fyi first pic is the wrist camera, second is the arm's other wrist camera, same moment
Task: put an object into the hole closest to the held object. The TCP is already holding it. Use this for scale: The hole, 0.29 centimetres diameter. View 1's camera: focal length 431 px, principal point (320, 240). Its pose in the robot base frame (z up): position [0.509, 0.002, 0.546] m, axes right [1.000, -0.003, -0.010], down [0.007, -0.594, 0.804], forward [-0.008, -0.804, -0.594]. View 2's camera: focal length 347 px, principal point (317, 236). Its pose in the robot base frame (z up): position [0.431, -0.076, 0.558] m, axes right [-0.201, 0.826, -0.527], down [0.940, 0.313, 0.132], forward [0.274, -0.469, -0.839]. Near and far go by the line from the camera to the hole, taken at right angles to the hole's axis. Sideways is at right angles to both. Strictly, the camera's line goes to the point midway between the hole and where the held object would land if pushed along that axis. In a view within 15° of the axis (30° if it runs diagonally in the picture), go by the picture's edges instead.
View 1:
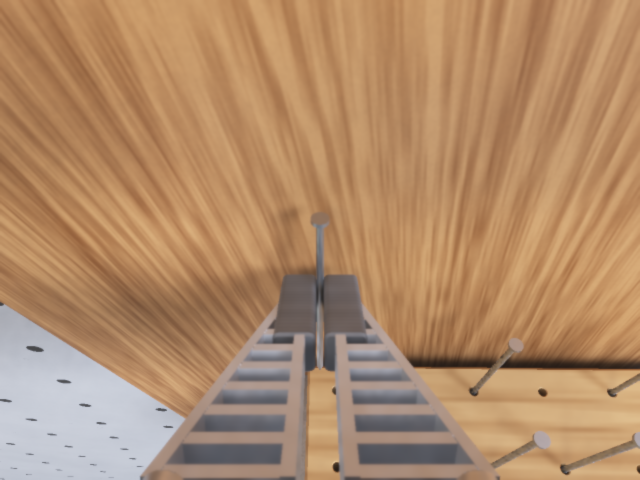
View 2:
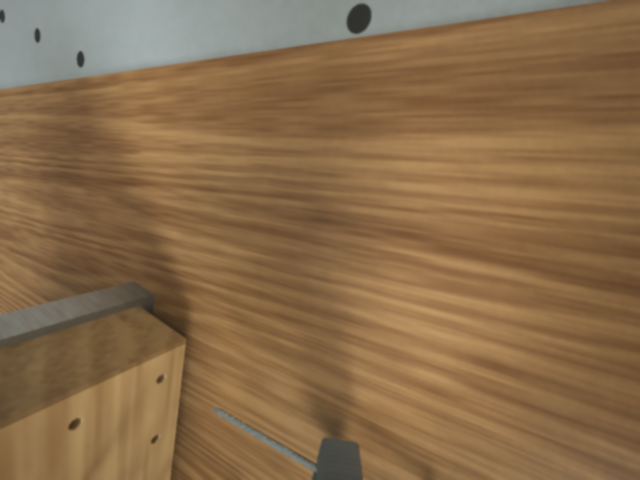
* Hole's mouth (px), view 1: (336, 390)
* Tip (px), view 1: (320, 369)
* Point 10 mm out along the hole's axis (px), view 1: (336, 380)
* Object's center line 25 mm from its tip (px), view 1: (320, 324)
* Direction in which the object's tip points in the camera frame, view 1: [0.00, 0.70, 0.71]
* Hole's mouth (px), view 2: (161, 378)
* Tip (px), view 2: (211, 407)
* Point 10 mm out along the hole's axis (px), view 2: (181, 395)
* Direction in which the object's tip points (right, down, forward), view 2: [-0.89, -0.29, 0.34]
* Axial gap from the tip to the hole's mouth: 23.8 mm
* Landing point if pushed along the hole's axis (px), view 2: (159, 365)
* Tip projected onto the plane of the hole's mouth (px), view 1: (320, 393)
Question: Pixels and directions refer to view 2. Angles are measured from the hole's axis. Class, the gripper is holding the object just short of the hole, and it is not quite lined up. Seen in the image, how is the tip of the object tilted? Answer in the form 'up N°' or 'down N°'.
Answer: down 6.6°
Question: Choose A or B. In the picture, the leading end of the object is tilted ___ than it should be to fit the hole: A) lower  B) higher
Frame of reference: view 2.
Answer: A
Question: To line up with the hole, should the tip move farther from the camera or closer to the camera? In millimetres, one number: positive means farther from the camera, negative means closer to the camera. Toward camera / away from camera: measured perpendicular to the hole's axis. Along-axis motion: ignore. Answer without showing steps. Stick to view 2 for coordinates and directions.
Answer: 5.2
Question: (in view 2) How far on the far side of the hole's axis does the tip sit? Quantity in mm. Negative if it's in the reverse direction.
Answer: -5.2
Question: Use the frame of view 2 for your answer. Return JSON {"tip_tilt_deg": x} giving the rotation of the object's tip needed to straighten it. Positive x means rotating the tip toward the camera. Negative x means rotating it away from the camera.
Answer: {"tip_tilt_deg": -5.1}
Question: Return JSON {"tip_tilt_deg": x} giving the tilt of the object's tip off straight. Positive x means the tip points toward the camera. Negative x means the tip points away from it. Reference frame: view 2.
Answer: {"tip_tilt_deg": 5.1}
